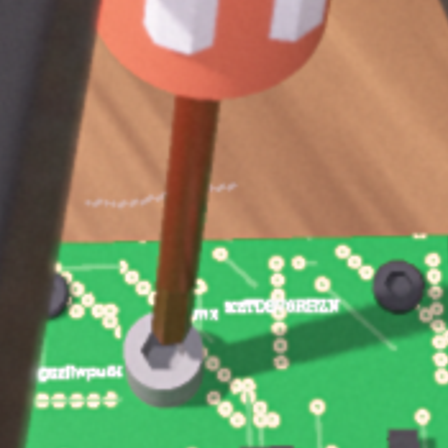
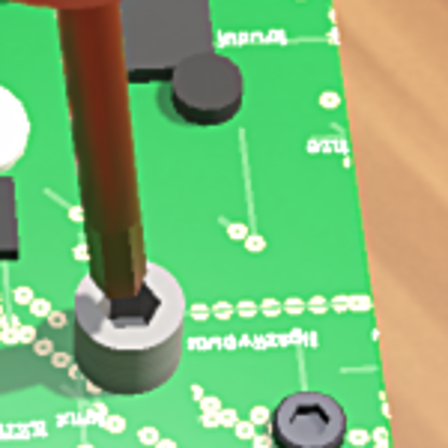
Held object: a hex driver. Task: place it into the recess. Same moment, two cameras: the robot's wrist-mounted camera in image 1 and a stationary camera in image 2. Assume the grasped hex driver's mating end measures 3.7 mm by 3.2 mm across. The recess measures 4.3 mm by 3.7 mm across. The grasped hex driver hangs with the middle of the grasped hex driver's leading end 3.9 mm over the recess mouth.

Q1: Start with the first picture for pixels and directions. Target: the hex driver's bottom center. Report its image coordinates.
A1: [170, 329]

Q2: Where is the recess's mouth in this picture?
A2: [163, 350]

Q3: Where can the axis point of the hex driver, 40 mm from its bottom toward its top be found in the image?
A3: [199, 84]

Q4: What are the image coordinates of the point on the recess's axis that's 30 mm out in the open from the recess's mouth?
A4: [153, 226]

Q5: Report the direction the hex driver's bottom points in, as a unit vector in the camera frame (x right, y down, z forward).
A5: [-0.04, 0.69, 0.72]

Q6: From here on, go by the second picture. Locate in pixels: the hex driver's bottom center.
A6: [119, 277]

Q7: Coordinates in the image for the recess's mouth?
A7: [129, 304]

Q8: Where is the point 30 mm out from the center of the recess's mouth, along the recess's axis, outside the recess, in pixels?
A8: [140, 23]

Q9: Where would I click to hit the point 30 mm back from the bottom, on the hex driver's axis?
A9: [93, 56]

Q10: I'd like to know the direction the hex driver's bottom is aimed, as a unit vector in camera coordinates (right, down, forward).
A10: [0.02, 0.41, 0.91]

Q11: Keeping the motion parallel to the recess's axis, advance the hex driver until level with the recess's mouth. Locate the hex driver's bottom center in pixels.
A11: [117, 311]

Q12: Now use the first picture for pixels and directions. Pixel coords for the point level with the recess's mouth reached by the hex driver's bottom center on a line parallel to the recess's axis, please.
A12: [171, 344]

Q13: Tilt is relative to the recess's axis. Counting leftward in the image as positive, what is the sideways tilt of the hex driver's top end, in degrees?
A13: -5.2°

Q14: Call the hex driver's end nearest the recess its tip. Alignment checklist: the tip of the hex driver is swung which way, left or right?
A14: left

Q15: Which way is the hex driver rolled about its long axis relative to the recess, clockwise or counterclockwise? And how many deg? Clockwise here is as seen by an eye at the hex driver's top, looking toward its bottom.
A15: counterclockwise, 2.2°

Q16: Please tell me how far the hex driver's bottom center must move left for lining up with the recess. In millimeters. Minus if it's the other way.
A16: 1

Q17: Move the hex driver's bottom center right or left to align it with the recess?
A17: left

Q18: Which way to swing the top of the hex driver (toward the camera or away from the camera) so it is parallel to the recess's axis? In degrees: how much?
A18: toward, 8.2°

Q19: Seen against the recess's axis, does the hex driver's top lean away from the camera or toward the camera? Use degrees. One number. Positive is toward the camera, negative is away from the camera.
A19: -8.2
